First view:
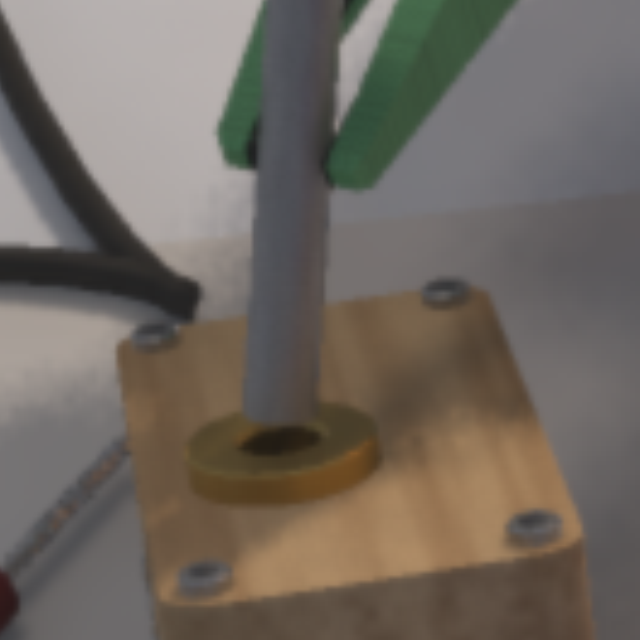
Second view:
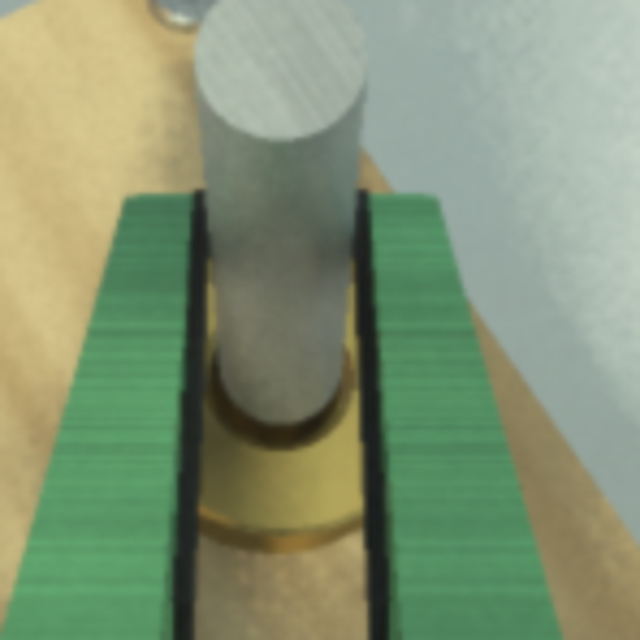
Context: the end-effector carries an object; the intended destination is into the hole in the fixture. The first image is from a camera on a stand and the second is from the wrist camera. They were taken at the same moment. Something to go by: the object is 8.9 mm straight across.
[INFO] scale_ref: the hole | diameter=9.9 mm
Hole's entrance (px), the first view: [280, 436]
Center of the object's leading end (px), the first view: [279, 413]
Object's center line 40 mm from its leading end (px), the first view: [299, 87]
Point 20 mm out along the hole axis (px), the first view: [259, 280]
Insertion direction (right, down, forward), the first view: [0.11, 0.93, 0.35]
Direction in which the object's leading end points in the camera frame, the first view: [-0.07, 0.96, 0.29]
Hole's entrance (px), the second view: [277, 374]
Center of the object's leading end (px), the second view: [281, 360]
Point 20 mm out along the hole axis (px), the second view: [316, 261]
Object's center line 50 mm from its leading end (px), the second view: [281, 137]
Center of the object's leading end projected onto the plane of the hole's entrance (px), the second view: [275, 376]
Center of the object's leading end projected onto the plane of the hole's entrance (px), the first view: [282, 436]
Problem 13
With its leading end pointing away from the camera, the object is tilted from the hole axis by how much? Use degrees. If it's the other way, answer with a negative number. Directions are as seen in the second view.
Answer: 10.1
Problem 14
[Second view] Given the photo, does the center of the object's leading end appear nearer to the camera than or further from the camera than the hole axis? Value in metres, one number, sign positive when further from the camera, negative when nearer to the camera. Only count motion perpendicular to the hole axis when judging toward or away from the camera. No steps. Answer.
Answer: -0.0002
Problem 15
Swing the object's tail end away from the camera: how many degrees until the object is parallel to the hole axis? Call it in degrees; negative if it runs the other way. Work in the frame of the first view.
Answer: -3.1
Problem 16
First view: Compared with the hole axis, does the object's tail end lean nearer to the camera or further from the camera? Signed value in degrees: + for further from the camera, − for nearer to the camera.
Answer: 3.1
